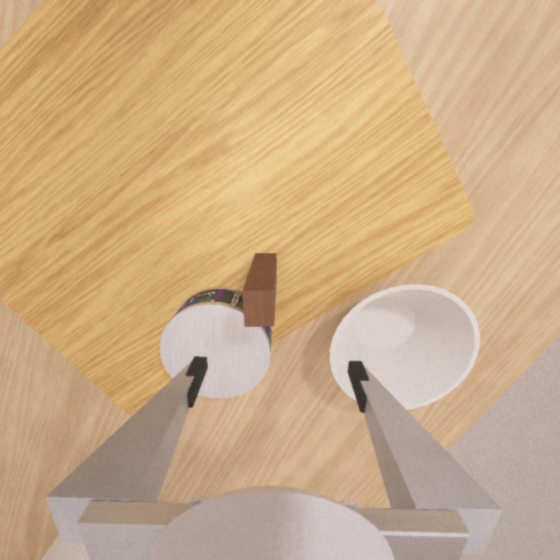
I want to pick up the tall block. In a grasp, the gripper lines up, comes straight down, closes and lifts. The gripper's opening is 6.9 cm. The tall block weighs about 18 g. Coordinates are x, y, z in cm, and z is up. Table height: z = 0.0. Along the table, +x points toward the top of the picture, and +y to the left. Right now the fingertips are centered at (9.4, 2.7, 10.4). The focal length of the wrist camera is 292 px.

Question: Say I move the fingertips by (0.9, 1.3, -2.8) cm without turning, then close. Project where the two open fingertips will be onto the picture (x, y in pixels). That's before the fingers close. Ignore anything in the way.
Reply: (195, 319) and (315, 322)

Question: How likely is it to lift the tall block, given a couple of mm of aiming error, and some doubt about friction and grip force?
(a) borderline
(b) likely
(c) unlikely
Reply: a
